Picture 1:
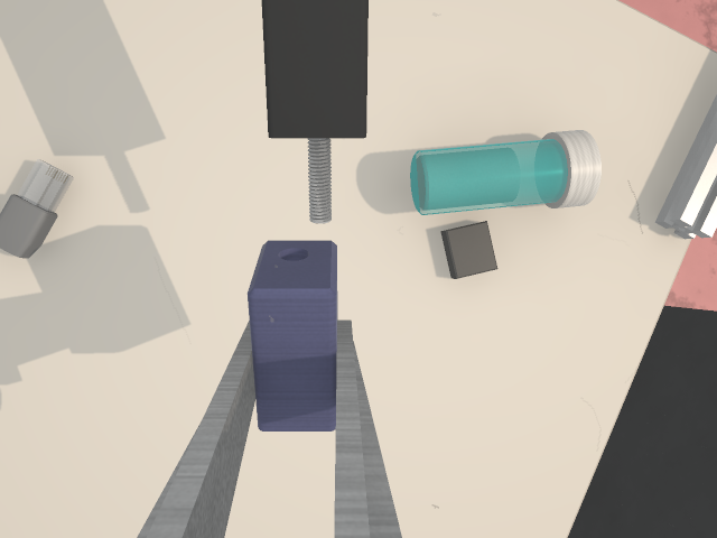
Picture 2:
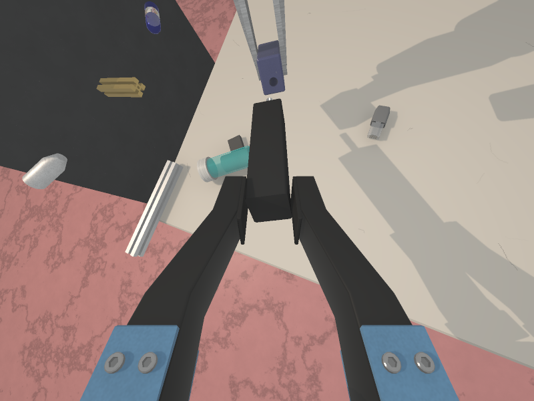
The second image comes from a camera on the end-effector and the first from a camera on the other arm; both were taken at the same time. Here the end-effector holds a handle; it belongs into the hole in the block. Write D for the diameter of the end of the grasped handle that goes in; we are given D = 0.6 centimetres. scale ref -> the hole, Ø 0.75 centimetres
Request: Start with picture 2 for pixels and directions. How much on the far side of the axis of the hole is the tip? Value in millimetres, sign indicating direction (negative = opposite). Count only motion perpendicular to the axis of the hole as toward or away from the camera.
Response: +14.0
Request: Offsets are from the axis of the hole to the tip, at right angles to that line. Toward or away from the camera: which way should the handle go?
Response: Toward the camera
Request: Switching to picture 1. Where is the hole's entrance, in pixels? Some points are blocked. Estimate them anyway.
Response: [293, 254]
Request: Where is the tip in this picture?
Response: [320, 219]
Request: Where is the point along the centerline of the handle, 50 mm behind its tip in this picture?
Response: [317, 11]
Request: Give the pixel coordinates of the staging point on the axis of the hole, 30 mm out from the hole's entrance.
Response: [289, 130]
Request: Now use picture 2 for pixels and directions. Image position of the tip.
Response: [269, 100]
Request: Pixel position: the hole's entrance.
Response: [273, 82]
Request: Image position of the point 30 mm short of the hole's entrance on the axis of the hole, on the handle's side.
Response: [274, 98]
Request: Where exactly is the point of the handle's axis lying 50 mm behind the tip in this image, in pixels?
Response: [269, 132]
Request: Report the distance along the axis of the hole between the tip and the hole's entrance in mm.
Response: 3.9 mm
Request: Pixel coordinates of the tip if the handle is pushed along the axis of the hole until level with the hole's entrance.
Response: [269, 98]
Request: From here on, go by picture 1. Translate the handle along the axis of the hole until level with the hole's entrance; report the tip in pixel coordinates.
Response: [320, 233]
